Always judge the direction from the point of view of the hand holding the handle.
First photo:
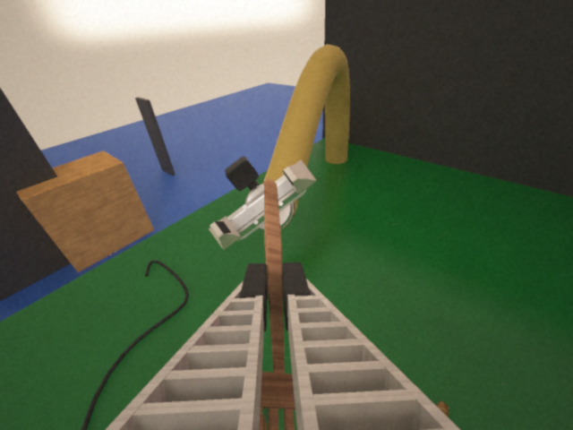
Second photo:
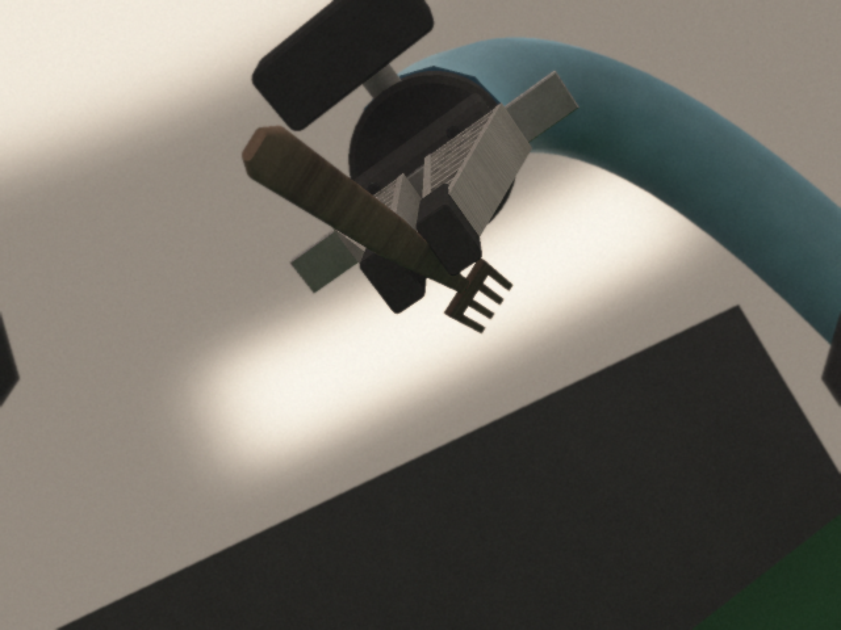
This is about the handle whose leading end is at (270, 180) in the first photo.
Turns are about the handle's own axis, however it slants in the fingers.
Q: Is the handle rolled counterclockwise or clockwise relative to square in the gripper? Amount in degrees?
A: 25° clockwise
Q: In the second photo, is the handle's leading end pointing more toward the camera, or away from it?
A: toward
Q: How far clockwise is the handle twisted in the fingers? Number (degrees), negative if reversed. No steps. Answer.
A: 25
